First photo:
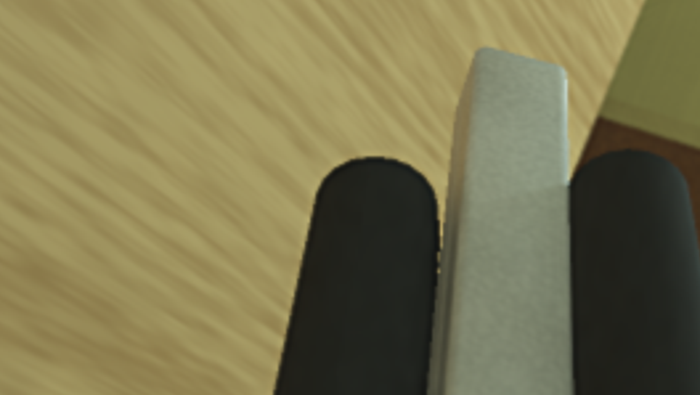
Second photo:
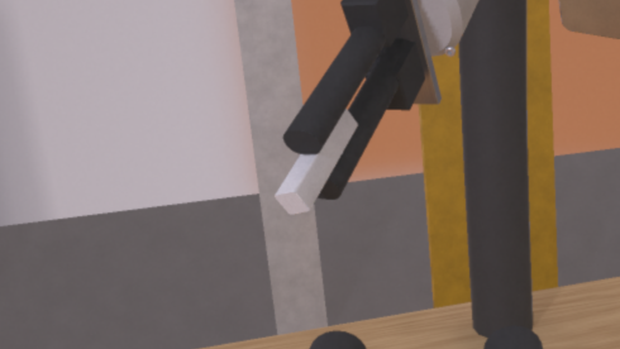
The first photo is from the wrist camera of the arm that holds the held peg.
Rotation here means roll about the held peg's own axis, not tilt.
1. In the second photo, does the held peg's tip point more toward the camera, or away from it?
toward
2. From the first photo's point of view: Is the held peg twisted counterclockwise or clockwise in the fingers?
clockwise
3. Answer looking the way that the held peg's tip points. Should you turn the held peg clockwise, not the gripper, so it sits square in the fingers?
no
